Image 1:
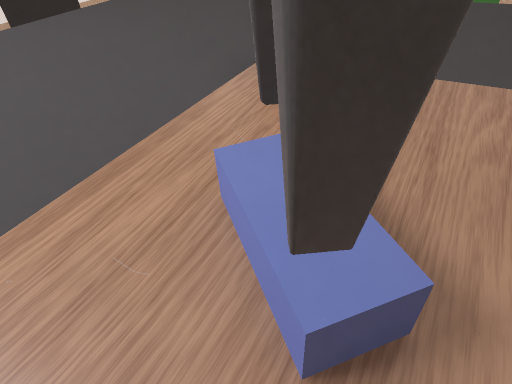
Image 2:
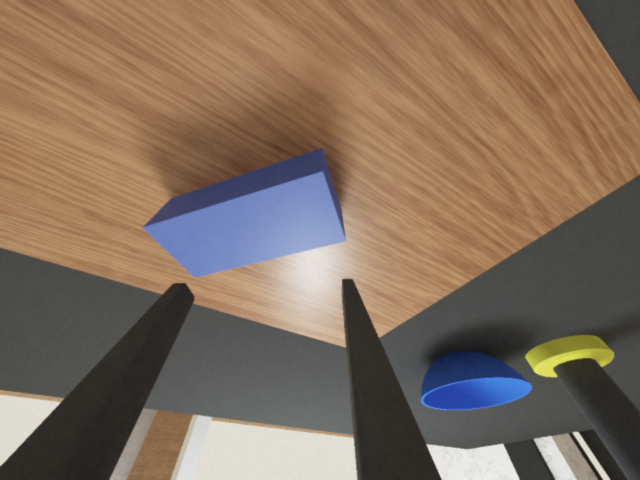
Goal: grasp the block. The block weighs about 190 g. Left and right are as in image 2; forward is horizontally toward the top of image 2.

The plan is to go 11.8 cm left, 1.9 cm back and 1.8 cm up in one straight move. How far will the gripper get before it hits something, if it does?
All the way
